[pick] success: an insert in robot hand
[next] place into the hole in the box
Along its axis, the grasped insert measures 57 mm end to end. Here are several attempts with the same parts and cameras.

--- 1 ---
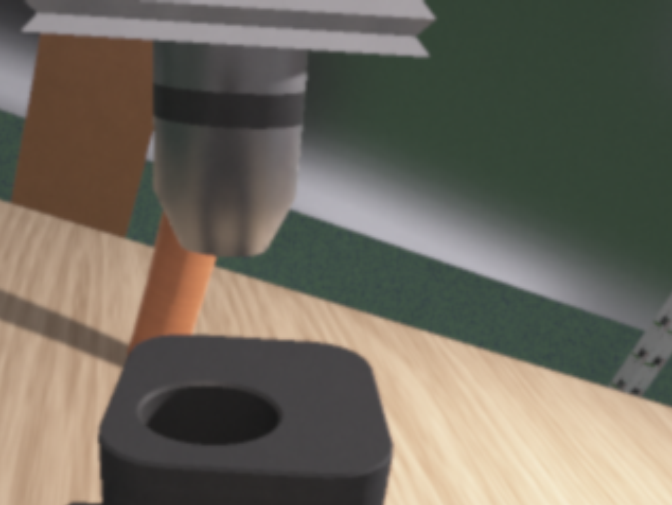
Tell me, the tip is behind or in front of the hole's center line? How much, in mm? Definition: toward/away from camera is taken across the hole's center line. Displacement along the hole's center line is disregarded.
0.0 mm
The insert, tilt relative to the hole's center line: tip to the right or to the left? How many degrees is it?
0°
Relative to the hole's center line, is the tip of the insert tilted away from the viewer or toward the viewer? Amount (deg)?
0°

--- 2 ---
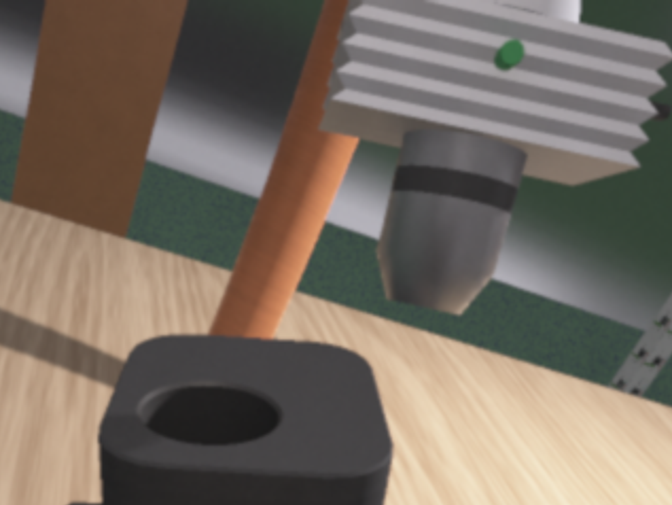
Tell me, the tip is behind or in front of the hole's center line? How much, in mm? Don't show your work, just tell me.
behind, 13.8 mm
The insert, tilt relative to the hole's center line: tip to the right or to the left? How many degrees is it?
left, 6°
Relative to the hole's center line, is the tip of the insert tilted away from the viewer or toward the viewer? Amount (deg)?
toward, 17°

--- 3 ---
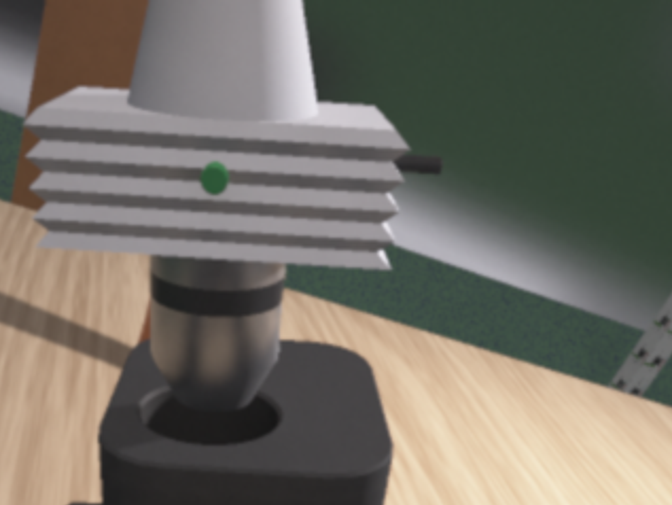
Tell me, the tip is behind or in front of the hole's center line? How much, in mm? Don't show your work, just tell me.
behind, 0.2 mm
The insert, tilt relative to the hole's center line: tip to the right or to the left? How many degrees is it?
0°
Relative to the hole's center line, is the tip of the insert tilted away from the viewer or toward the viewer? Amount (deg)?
away, 1°

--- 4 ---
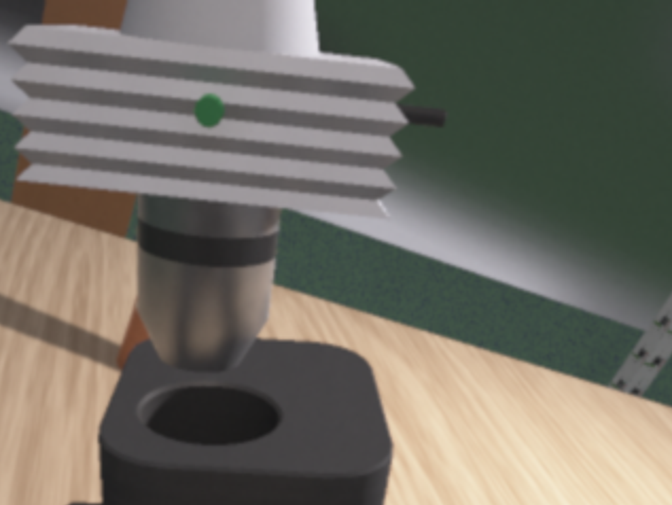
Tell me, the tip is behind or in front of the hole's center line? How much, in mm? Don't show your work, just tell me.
in front, 1.0 mm
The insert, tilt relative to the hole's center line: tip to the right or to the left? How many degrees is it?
left, 2°
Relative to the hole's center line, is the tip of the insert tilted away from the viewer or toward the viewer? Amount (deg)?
toward, 1°

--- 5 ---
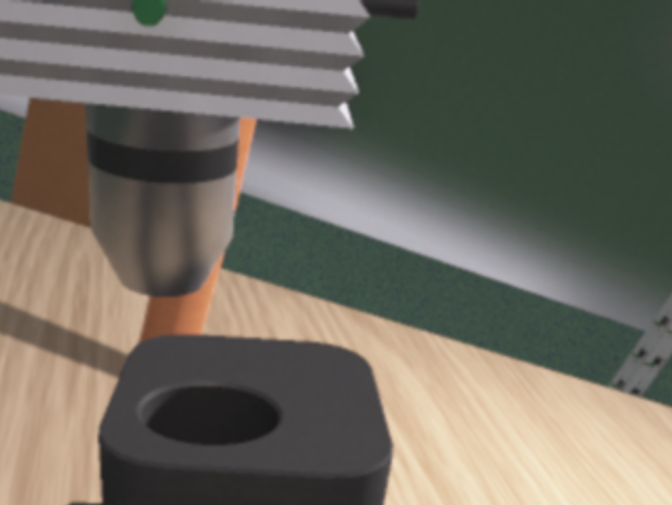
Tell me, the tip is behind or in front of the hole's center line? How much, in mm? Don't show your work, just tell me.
in front, 0.3 mm
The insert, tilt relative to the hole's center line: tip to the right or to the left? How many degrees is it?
left, 1°
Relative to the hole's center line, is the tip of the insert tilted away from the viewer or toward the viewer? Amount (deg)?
away, 6°

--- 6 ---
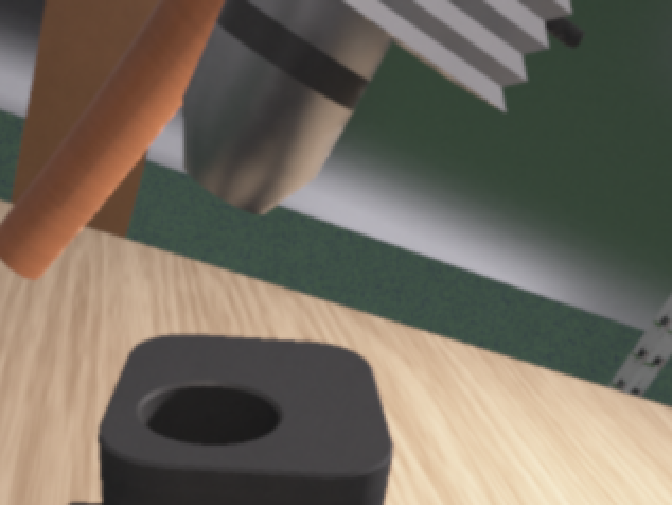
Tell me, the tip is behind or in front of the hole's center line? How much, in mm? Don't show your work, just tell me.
in front, 2.2 mm
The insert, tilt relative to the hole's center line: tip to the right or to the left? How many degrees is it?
left, 26°
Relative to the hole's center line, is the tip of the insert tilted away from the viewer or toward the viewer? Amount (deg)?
away, 3°

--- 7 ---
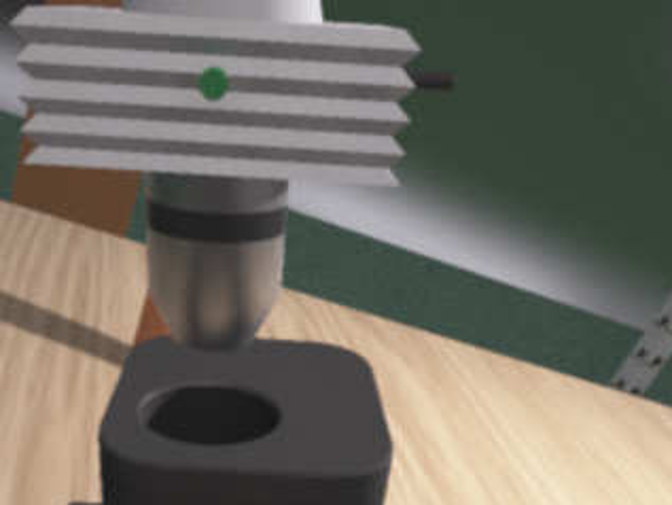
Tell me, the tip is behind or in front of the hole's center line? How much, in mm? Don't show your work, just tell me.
0.0 mm
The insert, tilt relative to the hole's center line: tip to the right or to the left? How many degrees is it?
0°
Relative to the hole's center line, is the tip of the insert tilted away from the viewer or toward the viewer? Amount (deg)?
0°

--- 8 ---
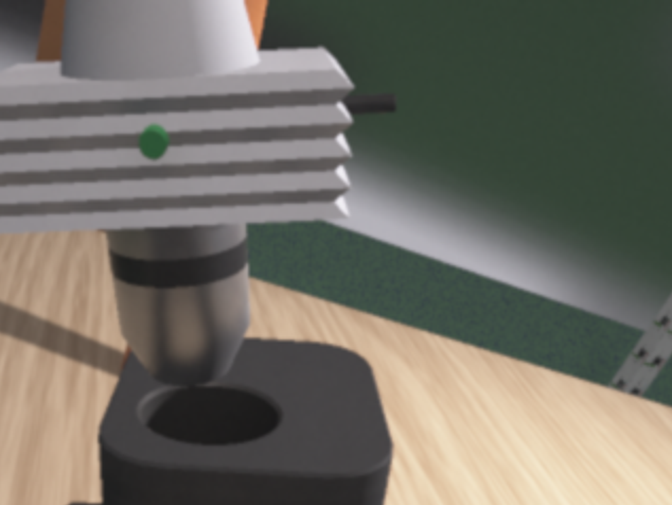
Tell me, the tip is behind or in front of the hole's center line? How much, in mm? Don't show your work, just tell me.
in front, 0.1 mm
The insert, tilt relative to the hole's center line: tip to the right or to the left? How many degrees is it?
right, 6°
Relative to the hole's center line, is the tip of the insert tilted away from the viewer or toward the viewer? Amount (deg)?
away, 2°
